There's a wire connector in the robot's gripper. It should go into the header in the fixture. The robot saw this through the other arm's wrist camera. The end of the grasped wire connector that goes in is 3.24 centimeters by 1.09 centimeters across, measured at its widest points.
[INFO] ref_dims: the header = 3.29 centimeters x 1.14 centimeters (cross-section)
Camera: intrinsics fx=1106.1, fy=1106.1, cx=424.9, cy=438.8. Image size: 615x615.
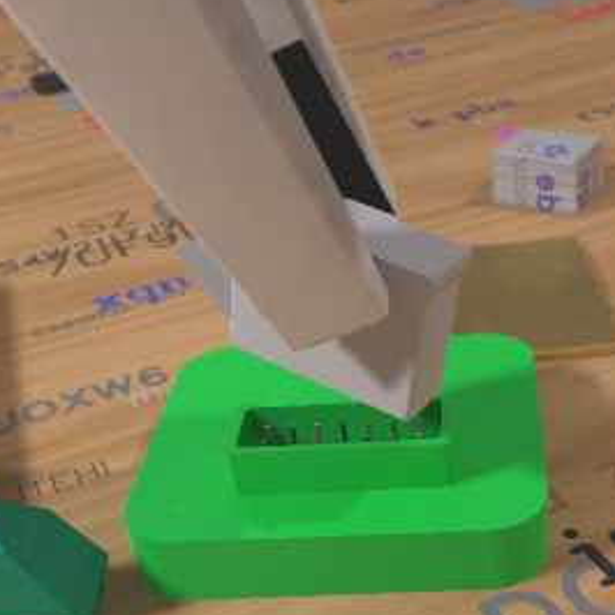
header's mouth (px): [340, 422]
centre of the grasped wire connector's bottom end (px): [334, 367]
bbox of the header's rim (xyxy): [234, 398, 442, 447]
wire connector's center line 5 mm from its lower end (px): [337, 339]
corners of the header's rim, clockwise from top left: [246, 408], [442, 398], [441, 438], [234, 447]
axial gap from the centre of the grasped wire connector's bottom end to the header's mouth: 12.3 mm
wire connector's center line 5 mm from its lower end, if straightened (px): [330, 338]
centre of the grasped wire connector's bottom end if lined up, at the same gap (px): [331, 357]
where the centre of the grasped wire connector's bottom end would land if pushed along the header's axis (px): [343, 432]

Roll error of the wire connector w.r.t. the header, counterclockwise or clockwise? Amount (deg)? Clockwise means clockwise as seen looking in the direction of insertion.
clockwise, 27.1°

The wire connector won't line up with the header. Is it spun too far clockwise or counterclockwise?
It's spun 27.1° too far clockwise.

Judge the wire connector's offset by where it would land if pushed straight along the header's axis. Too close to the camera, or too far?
Too close.

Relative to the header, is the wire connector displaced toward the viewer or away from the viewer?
Toward the viewer

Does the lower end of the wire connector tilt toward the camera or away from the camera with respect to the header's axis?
away

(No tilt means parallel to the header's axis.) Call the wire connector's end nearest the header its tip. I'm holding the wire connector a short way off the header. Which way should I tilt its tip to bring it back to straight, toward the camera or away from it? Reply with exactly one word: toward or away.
toward

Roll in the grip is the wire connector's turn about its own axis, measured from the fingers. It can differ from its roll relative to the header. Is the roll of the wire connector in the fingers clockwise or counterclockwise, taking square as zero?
clockwise

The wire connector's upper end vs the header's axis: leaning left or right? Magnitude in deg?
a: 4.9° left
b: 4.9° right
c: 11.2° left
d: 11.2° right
d
